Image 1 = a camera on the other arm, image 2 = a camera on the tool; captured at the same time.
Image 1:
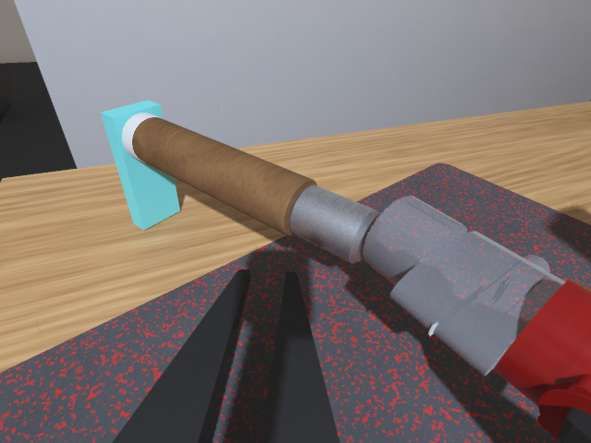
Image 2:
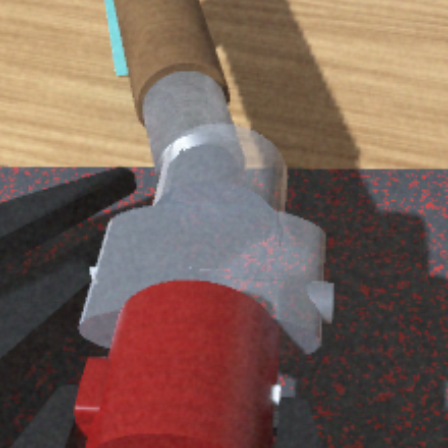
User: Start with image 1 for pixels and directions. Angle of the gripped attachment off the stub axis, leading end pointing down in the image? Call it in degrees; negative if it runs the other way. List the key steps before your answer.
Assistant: Leading end at [391, 230]
50 mm back along its center line: [535, 328]
If it were straight, that would be at [550, 299]
The difference has a component of 32.4 px down in the image
At about 3.59 px/mm, that's 32.4 / 3.59 = 9.0 mm
Its tail end leans asin(9.0 / 50) = 10° that way, so its leading end points up in the image
Answer: -10

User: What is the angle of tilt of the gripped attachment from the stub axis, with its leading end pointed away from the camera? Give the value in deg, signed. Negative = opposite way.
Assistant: +13

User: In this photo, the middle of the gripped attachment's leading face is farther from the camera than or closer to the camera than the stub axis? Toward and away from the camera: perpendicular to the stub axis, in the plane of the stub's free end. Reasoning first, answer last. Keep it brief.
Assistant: Image 1: leading end at [391, 230], stub at [369, 239]
Image 2: leading end at [225, 173], stub at [202, 174]
Let g be the gap along the axis, d the offset away from image 1's camera, and s the offset downward in image 1
s ≈ -6.0 mm
In image 1 it looks 5.8 mm out along the axis: 0.97 g + 0.25 d + 0.01 s = 5.8
In image 2 it looks 5.1 mm across the axis (right is positive): 0.68 d - 0.73 s = 5.1
Solving: g = 5.8 mm, d = 1.1 mm
Answer: farther
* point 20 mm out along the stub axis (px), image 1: [422, 263]
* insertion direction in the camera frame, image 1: [-0.80, -0.39, 0.46]
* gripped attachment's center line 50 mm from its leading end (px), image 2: [197, 341]
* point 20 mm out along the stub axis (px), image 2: [217, 230]
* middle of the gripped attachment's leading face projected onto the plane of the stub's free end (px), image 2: [220, 158]
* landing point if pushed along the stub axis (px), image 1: [376, 224]

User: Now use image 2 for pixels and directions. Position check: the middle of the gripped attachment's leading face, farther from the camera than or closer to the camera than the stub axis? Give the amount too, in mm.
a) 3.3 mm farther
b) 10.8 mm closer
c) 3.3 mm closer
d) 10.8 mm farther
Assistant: c
